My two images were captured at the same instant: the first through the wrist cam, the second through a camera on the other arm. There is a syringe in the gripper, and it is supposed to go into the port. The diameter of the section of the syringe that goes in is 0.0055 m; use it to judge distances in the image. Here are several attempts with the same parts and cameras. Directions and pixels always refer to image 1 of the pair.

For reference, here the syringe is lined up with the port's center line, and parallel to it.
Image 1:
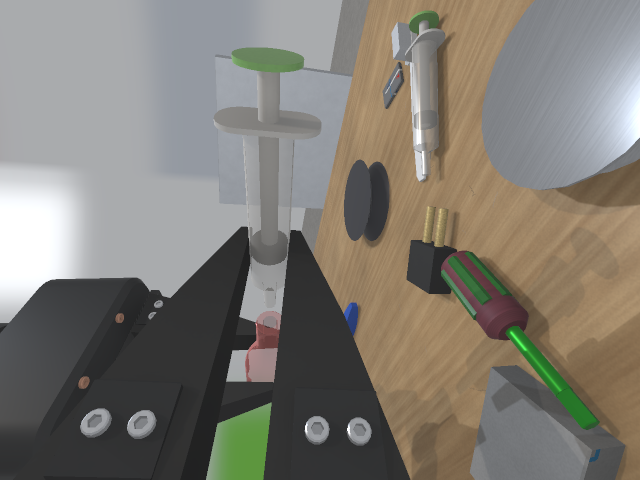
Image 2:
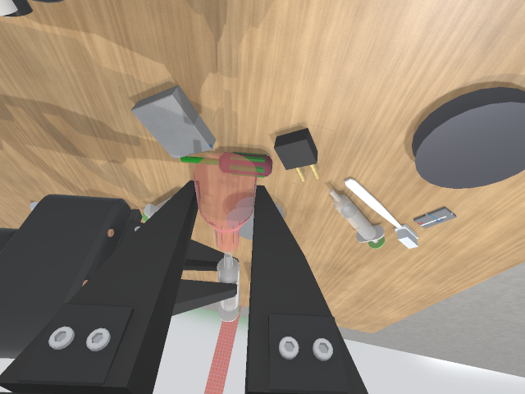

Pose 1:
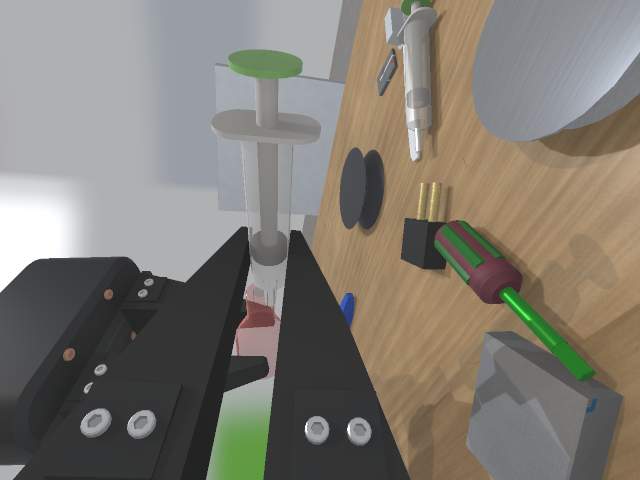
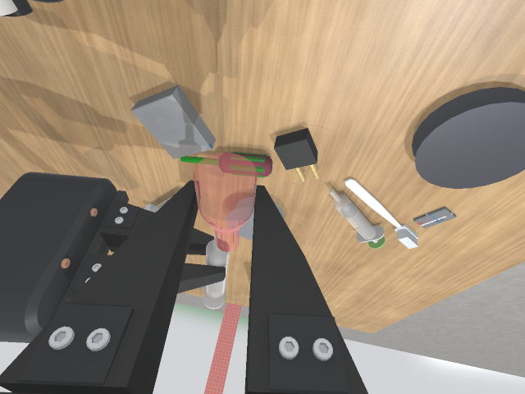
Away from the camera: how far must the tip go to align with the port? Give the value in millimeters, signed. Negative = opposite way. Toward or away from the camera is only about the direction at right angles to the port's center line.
6.1
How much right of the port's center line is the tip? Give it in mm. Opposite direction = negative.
4.2
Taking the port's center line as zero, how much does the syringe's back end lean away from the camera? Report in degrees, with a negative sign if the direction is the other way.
-4
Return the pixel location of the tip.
[270, 301]
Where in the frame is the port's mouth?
[260, 291]
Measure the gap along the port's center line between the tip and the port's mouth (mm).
0.3
